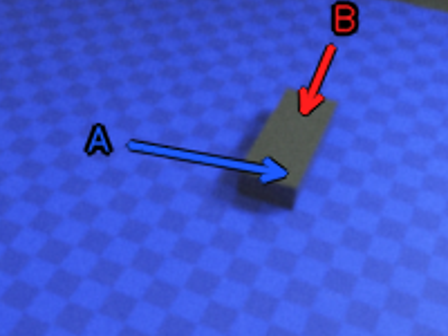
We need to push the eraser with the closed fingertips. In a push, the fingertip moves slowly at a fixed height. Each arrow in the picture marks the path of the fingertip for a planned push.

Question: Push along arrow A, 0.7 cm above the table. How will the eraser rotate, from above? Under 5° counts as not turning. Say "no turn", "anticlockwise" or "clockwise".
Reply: anticlockwise
